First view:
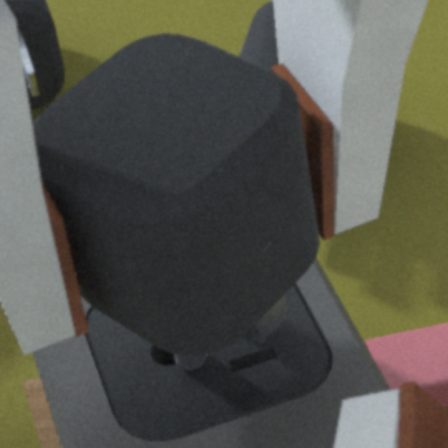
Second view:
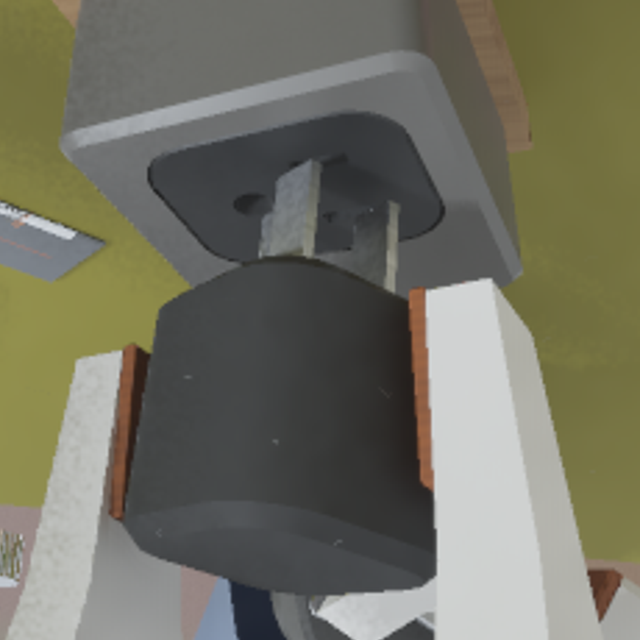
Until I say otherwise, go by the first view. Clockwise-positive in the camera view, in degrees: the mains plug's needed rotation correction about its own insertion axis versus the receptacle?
29.2°

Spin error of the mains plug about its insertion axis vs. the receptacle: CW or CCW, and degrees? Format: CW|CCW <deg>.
CCW 29.2

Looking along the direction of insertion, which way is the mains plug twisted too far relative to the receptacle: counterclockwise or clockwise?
counterclockwise

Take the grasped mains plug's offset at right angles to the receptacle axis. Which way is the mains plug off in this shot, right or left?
It's off to the right.

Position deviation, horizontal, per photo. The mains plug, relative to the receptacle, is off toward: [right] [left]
Right

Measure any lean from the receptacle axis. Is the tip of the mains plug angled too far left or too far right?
Too far right

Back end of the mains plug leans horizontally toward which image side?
Left
